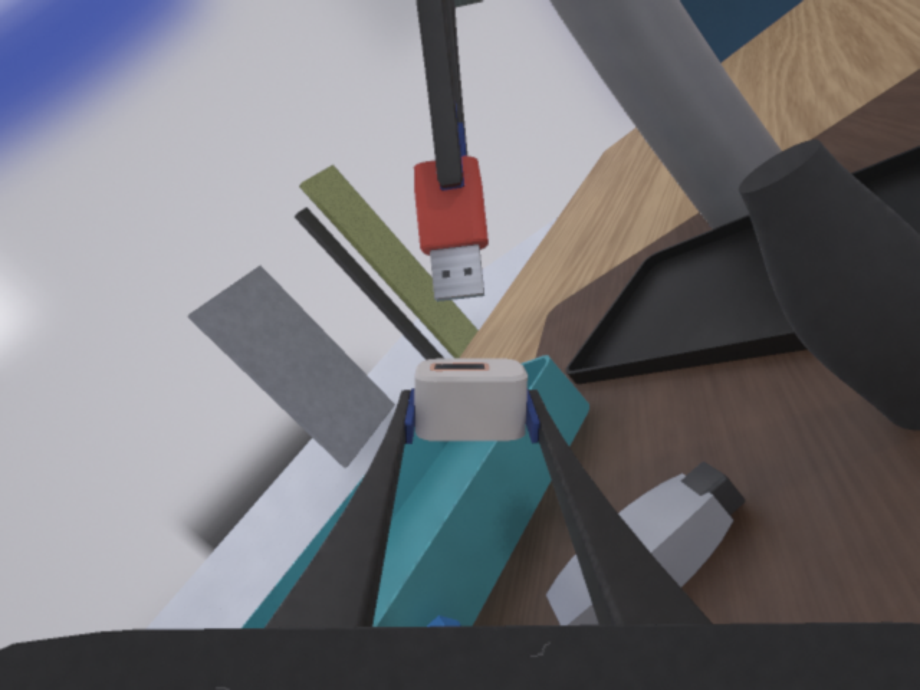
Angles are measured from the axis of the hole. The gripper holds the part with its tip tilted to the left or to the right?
The tip is tilted to the right.

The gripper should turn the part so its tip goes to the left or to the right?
So the tip goes to the left.

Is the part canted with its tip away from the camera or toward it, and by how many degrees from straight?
Tip toward the camera, 17°
